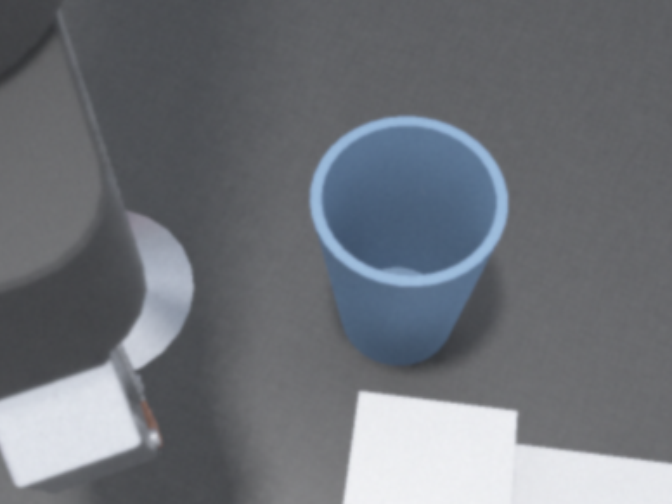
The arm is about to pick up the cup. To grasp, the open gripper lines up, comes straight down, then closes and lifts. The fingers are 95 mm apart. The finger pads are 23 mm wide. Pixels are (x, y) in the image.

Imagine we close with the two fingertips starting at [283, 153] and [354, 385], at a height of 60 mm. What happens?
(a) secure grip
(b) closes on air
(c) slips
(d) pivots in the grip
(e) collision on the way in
c
